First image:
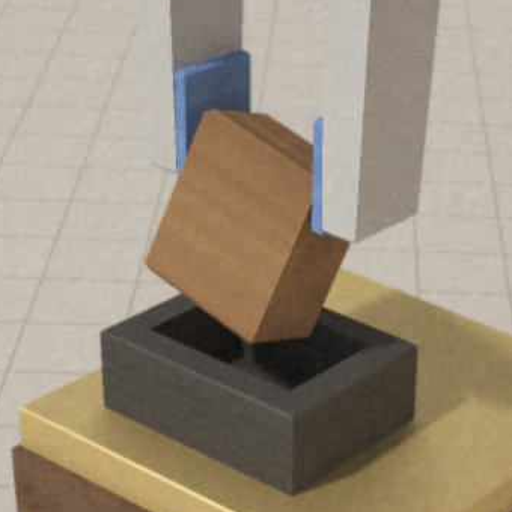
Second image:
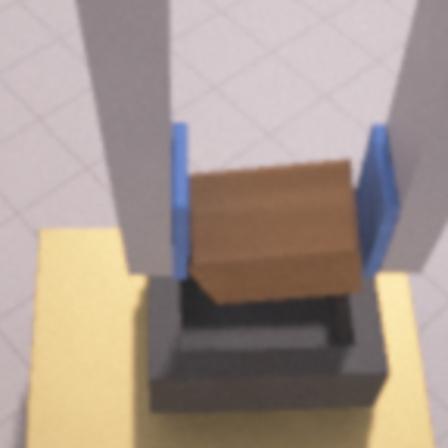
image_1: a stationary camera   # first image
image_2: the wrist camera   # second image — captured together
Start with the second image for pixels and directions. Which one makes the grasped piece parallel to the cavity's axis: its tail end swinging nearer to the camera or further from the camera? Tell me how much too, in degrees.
further, 21°
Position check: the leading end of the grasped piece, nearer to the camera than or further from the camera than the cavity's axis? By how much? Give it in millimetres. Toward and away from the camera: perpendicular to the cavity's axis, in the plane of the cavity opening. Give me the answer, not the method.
further, 5 mm
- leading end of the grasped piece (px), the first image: (225,304)
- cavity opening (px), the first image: (259,337)
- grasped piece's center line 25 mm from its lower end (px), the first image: (282,168)
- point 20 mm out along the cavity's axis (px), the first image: (259,227)
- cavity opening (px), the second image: (265,296)
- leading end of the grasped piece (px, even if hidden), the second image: (287,256)
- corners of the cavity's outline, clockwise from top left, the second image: (178,249), (342,246), (355,345), (180,350)
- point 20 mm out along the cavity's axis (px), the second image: (275,234)
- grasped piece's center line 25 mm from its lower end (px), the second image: (272,220)
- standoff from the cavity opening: 6 mm
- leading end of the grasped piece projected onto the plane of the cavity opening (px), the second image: (283,275)
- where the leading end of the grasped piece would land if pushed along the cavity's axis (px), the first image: (225,338)
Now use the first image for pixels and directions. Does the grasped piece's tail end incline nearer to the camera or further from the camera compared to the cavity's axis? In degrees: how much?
further, 6°
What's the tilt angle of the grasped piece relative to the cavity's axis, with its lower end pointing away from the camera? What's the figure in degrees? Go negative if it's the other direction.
-6
